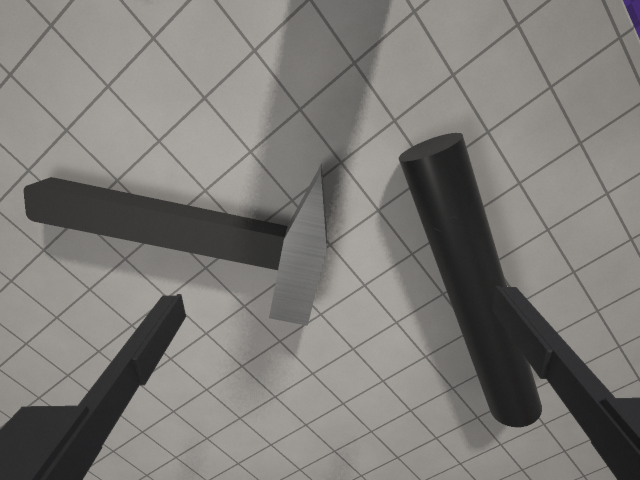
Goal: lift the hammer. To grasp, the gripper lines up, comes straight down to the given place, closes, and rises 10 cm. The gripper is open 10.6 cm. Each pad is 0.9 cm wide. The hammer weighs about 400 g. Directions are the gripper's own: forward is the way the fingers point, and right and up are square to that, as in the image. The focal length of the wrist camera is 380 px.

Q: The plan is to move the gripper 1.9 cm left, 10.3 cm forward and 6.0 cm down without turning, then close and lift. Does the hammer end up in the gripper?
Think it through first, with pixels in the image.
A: Open fingertips: [227, 297] and [388, 293]
Their height above the table: 0.8 cm
Way in: clear.
The fingers overlap it by 1.7 cm from their tips.
Width at the pads: 2.5 cm
Once gripped, the pads press on it about 5° from head-on.
Weight: about 400 g
Center of mass: [288, 255], 3.1 cm horizontally from the middle of where it's gripped
The pads can hold that.
Answer: Yes.

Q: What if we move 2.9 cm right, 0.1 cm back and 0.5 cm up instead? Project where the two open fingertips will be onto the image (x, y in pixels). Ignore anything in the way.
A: [265, 293] and [587, 284]

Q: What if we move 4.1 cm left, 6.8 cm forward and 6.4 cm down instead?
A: [176, 335] and [358, 331]

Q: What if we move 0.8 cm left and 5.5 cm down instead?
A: [190, 421] and [454, 417]

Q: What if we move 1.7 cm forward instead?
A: [199, 280] and [475, 272]

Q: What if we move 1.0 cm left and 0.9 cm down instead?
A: [161, 327] and [459, 320]

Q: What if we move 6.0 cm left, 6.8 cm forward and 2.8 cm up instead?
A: [103, 183] and [318, 175]
